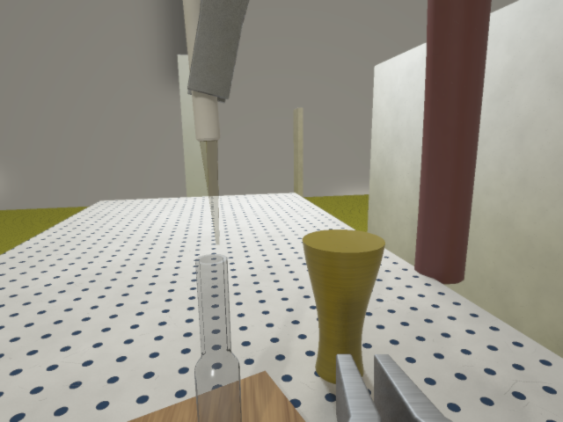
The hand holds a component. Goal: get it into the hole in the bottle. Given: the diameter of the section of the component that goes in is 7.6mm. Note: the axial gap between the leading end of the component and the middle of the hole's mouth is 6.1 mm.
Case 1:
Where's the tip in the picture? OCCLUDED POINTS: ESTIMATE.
(217, 244)
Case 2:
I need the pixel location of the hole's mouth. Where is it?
(211, 259)
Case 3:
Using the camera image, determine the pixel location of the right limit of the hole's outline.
(223, 258)
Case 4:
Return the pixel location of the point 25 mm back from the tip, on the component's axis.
(212, 189)
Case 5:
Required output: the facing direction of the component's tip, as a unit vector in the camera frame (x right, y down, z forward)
[0.05, 0.98, 0.18]
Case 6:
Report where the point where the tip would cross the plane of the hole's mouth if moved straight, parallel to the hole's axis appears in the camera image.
(218, 257)
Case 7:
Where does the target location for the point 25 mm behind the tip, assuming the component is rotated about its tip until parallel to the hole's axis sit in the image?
(215, 189)
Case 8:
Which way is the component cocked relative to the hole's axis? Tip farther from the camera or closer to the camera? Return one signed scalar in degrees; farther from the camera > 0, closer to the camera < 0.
-2
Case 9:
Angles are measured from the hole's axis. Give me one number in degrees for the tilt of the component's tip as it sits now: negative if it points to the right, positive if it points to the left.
-2°
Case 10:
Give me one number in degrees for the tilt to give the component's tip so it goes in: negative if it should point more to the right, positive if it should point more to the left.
+2°
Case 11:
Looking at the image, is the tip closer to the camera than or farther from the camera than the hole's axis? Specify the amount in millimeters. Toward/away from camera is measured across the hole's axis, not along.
2 mm farther
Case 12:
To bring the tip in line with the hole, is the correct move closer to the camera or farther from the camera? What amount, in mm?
2 mm closer
